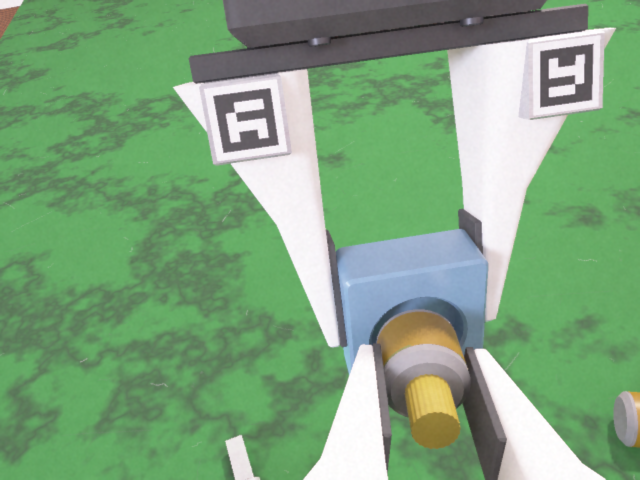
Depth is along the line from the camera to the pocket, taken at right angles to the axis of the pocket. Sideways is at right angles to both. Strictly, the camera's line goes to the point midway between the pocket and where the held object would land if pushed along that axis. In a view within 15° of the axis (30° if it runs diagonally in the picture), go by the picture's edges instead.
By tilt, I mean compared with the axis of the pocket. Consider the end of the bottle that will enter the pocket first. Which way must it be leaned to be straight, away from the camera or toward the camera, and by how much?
Toward the camera, 8°

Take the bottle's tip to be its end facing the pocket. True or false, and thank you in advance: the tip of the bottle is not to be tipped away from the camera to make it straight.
True

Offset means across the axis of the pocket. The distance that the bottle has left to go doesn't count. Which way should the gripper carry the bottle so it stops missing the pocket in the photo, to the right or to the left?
It should carry it to the right.

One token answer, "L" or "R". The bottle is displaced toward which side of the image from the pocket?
L

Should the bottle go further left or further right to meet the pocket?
right

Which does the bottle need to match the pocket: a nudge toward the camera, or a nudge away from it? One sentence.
It needs a nudge away from the camera.

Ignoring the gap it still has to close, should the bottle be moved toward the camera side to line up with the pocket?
No

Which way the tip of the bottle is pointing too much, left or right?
It points too much to the right.

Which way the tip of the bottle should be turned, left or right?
It should be turned to the left.

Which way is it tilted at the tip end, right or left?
right
